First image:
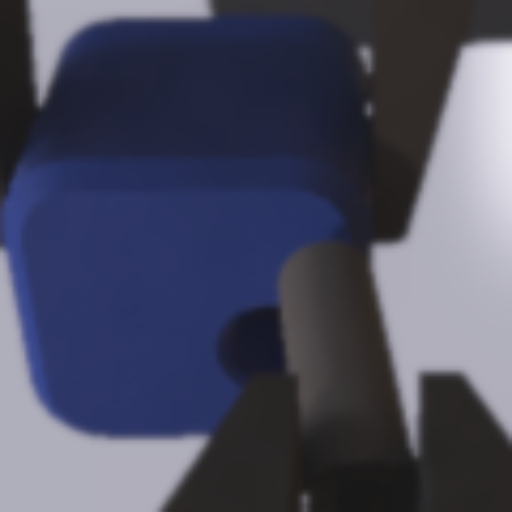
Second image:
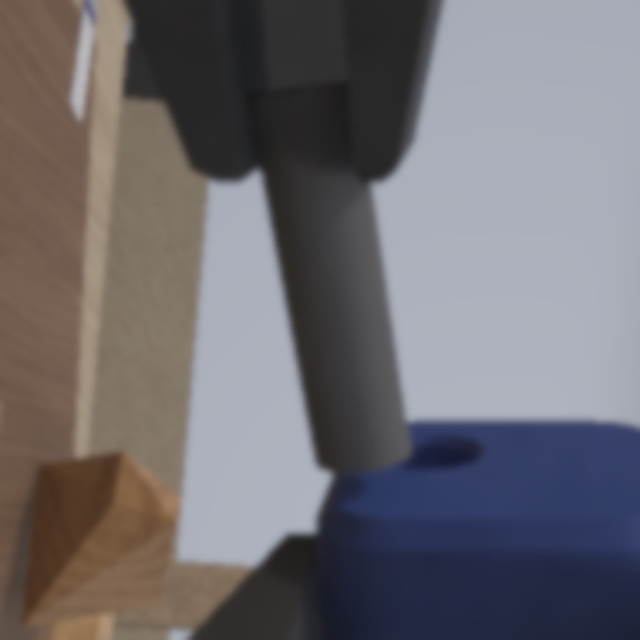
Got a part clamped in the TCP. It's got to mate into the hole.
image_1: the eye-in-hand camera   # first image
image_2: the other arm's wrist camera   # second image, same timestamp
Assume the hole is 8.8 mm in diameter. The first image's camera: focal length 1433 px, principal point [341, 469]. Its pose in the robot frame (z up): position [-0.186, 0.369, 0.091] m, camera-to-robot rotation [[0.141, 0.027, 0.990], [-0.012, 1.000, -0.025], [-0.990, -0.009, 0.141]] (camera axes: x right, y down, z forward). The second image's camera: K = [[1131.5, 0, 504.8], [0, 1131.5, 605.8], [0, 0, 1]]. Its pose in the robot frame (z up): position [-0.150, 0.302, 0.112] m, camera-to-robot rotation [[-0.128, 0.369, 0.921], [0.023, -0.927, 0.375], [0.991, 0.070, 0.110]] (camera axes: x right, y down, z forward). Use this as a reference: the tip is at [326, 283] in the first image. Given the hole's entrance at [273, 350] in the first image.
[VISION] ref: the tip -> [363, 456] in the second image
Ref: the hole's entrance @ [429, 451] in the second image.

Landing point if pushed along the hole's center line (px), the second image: [364, 484]

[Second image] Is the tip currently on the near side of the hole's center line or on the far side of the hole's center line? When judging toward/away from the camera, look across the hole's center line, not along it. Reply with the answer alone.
Near side

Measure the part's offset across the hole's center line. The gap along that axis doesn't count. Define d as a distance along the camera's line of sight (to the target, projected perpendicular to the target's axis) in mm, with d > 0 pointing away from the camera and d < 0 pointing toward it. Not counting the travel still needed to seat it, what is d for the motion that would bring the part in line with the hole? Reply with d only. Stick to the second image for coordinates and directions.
8.3
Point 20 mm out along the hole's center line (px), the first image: [264, 493]
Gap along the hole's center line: 2.6 mm
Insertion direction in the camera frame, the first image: [0.00, -0.64, 0.77]
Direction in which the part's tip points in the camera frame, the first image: [-0.10, -0.64, 0.76]
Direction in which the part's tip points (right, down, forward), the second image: [0.10, 0.89, 0.45]
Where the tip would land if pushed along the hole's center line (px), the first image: [327, 267]
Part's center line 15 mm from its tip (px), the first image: [344, 386]

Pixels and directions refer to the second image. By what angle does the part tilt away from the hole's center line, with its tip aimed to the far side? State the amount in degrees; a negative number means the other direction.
-0.7
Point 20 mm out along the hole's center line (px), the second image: [422, 229]
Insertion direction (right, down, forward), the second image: [0.00, 0.89, 0.45]

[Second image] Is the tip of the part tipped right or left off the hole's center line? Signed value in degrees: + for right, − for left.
5.8

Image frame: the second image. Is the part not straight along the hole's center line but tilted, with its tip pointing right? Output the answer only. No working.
Yes
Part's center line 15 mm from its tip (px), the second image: [333, 278]

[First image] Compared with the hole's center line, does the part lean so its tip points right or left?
Left
